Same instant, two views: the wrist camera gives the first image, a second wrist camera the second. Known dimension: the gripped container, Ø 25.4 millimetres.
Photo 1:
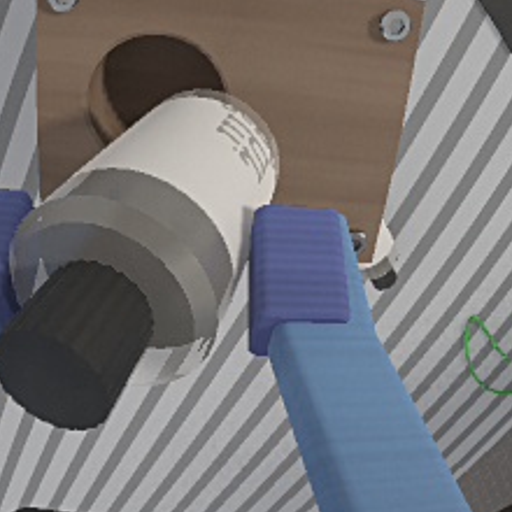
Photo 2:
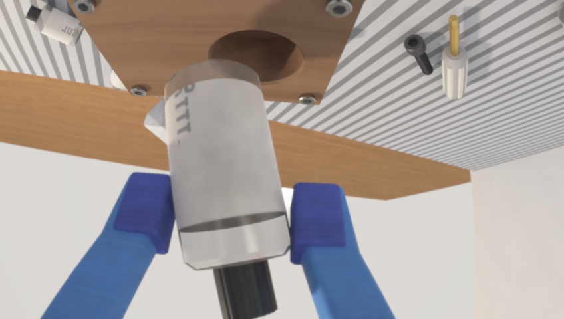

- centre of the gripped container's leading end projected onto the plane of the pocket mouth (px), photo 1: (210, 134)
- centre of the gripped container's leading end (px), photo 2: (211, 82)
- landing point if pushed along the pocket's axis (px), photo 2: (217, 49)
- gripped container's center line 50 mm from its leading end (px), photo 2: (243, 278)
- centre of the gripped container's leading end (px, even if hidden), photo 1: (209, 156)
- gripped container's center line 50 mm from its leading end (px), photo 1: (84, 330)
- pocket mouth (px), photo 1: (155, 105)
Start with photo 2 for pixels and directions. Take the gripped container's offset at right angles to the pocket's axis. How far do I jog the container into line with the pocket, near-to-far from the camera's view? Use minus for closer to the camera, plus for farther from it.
+3.7 mm
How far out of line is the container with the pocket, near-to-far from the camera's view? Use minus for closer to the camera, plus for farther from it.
-3.7 mm
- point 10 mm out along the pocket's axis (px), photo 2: (253, 90)
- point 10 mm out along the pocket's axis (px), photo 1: (148, 121)
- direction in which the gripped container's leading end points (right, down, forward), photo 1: [0.22, -0.37, 0.90]
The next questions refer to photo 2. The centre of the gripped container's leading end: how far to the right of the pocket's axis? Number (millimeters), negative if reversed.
-11.7
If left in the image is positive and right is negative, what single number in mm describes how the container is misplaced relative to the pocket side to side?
+11.7 mm
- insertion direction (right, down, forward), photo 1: [-0.02, -0.39, 0.92]
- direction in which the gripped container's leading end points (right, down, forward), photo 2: [-0.20, -0.94, 0.26]
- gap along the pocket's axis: 11.2 mm
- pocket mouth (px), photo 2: (256, 61)
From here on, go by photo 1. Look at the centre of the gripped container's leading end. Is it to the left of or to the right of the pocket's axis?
right
